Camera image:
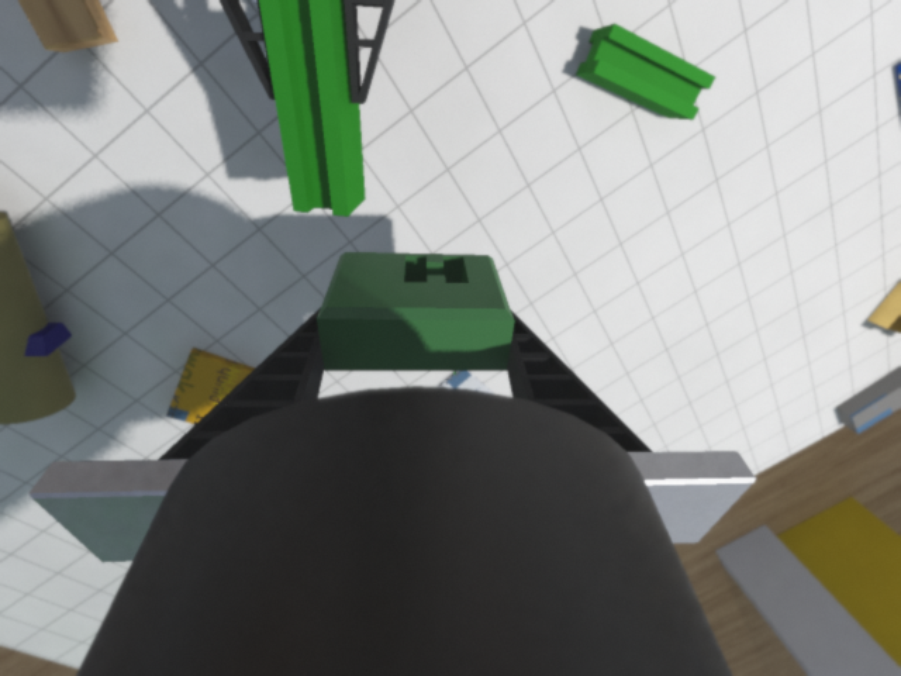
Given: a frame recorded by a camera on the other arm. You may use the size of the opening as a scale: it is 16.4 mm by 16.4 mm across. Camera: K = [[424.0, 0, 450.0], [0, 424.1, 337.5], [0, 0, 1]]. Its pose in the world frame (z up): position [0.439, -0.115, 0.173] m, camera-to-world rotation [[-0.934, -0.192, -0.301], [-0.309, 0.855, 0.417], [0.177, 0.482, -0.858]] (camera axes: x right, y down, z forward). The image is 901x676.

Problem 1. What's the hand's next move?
Twist the gripped insert 11 degrees anticlockwise, as seen from its tail end. Shift the gripped insert 27.0 mm to the right and 15.4 mm toward the viewer. Then slide it straight in.

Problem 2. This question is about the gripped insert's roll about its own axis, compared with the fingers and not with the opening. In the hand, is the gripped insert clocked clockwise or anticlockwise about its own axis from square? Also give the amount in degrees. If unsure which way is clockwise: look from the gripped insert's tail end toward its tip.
Clockwise, 11 degrees

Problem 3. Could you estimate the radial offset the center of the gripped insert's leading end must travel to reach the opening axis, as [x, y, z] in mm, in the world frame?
[-25.9, -6.0, 16.1]

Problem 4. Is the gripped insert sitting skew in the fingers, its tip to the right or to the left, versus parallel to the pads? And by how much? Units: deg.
0 degrees

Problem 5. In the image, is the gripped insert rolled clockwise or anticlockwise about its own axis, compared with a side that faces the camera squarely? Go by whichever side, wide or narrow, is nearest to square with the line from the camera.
Clockwise

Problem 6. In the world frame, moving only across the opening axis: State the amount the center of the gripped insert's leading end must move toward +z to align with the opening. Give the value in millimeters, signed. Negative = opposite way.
+16.1

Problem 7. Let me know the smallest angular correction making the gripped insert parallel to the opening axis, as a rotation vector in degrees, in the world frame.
[0, 0, 0]

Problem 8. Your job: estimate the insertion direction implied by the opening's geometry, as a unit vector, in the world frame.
[-0.28, 0.95, -0.10]

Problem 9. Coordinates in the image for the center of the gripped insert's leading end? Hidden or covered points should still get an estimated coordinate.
[331, 206]

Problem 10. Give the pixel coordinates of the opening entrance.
[435, 268]

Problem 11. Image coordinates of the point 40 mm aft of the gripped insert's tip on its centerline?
[311, 22]

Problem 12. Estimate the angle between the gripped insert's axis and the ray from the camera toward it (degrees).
73 degrees

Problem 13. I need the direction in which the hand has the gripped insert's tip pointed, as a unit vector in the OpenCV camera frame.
[-0.05, 0.82, 0.57]

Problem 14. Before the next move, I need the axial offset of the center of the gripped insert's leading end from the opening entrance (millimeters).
11.7 mm

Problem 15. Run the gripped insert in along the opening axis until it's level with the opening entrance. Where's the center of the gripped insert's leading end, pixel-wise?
[335, 246]
